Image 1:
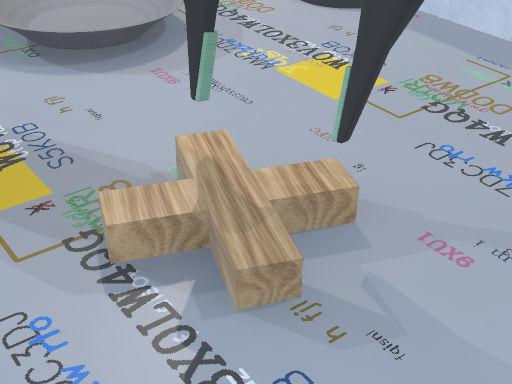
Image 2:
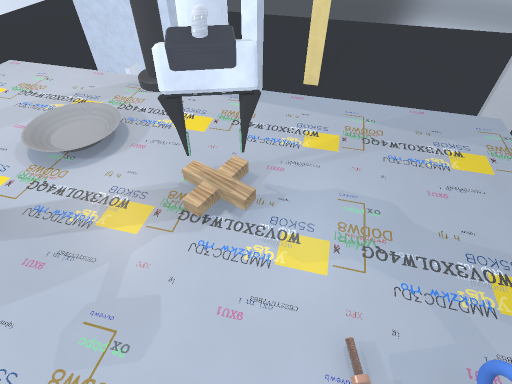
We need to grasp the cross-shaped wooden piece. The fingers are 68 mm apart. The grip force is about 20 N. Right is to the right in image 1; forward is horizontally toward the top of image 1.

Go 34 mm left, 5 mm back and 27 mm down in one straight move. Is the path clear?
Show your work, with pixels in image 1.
Path of the gripper's tip: (266, 119) to (191, 175)
Height above the table: 41 mm to 14 mm
After 34 mm, a finger hits the cross-shaped wooden piece at (278, 184).
Answer: No.
